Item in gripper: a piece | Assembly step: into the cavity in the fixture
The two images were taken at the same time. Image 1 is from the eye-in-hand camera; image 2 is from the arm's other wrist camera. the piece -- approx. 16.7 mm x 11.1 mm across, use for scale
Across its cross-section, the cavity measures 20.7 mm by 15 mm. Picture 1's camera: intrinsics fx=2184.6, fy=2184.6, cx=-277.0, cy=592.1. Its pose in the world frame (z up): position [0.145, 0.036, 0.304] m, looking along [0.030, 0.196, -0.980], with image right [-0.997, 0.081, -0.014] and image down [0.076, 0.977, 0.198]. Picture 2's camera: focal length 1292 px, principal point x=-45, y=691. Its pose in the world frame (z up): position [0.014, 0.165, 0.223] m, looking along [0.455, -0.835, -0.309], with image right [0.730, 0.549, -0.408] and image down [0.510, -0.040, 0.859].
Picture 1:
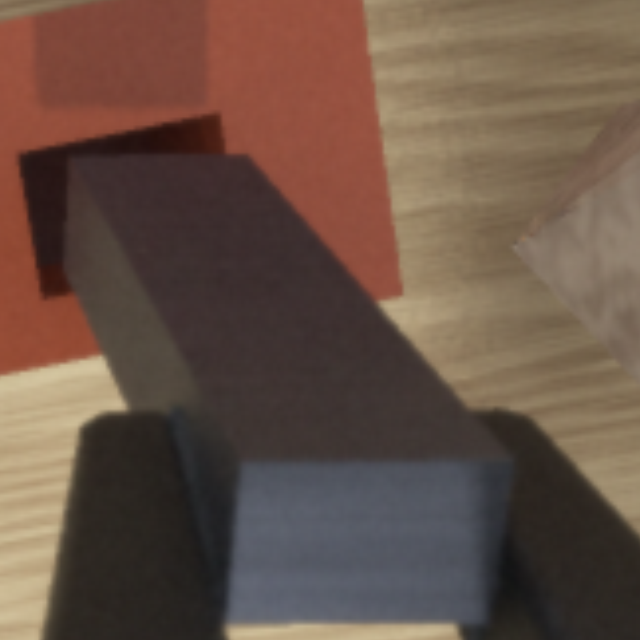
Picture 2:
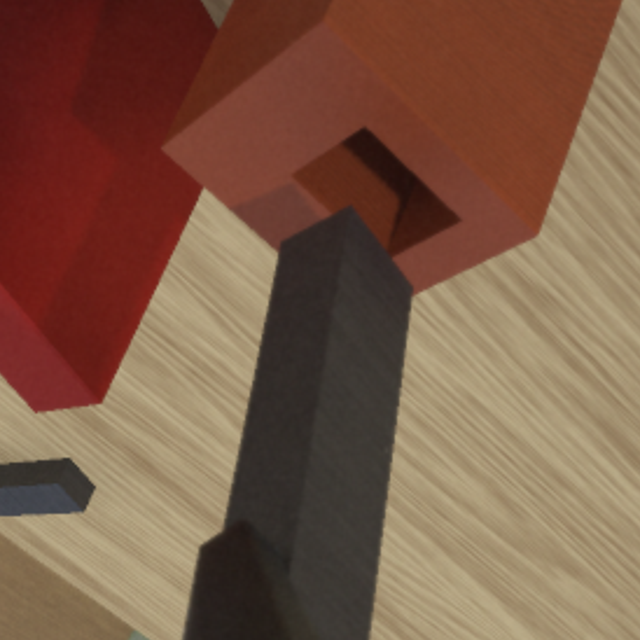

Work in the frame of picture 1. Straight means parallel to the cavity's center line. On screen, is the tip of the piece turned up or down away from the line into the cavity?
up

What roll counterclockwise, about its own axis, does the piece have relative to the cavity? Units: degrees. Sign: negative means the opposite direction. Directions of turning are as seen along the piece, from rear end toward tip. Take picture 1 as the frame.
-11

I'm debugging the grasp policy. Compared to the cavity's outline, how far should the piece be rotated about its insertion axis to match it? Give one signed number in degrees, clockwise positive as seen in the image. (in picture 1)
-11°

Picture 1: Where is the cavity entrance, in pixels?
x=130, y=207

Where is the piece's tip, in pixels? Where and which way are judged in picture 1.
x=154, y=212

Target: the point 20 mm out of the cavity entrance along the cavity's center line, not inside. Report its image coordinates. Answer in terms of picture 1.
x=166, y=212

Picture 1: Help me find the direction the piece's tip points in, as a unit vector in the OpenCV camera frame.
[0.01, -0.42, 0.91]

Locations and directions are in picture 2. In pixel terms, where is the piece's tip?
x=347, y=264

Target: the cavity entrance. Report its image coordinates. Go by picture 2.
x=374, y=197

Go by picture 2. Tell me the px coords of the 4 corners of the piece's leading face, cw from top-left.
x=281, y=241, x=351, y=204, x=413, y=287, x=344, y=318

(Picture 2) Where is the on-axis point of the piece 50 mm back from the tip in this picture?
x=302, y=537

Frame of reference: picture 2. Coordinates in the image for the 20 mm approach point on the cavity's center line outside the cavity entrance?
x=331, y=303

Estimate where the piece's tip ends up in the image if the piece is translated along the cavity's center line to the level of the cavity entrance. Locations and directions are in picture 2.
x=375, y=196

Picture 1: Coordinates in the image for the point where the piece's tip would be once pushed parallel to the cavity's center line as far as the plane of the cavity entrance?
x=131, y=208
